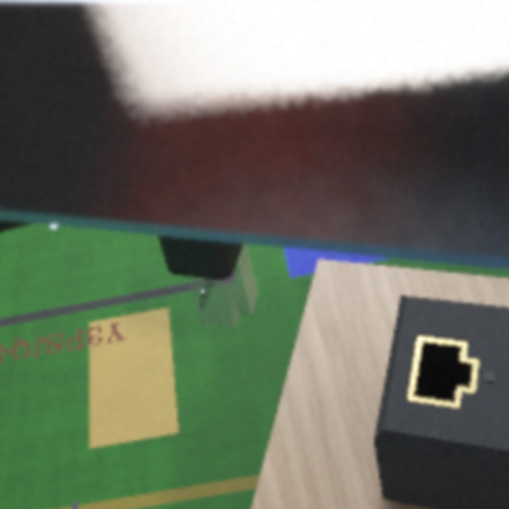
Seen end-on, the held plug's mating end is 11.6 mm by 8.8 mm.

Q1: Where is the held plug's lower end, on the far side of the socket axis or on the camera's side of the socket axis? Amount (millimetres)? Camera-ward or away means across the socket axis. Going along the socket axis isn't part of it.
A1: Far side, 12.8 mm

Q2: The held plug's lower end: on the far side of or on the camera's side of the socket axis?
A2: Far side

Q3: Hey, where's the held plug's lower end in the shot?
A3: (226, 301)

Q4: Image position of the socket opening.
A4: (438, 370)

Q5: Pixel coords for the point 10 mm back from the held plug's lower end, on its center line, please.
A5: (216, 264)

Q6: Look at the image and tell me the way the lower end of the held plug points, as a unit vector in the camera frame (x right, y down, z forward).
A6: [0.22, 0.78, 0.58]

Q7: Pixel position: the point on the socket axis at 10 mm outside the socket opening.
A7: (434, 334)

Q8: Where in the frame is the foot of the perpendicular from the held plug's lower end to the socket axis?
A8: (434, 330)

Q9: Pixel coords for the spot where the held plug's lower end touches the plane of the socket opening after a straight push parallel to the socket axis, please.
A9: (236, 340)

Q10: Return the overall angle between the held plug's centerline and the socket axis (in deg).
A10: 1 deg
